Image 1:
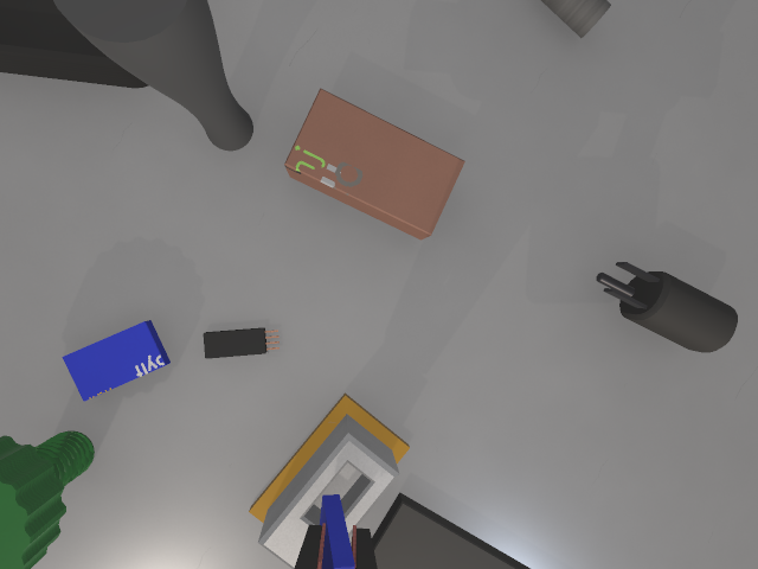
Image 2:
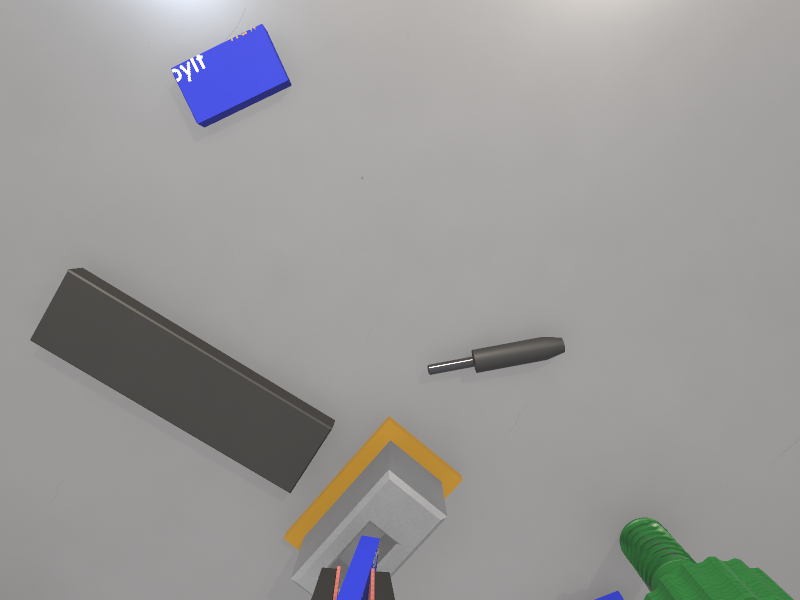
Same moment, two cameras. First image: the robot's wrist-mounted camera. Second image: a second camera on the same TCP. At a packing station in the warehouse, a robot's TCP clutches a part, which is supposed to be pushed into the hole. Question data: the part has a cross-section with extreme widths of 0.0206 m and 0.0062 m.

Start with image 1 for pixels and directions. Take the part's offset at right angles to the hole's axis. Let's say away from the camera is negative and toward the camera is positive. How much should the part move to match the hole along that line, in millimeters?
+4 mm
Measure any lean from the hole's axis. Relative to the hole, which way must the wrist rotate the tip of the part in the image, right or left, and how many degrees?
Right, 7 degrees
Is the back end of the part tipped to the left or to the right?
right
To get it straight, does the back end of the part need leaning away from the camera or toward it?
Toward the camera
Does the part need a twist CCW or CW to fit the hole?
It needs a 34° twist CW.
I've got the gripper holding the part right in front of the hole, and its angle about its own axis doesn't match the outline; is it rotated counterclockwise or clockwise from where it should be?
It's rotated 34° counterclockwise from where it should be.
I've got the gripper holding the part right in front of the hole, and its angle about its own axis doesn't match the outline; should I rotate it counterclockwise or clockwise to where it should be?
Rotate it 34° clockwise.
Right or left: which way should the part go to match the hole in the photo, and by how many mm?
Right, 3 mm
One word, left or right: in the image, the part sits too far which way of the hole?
left
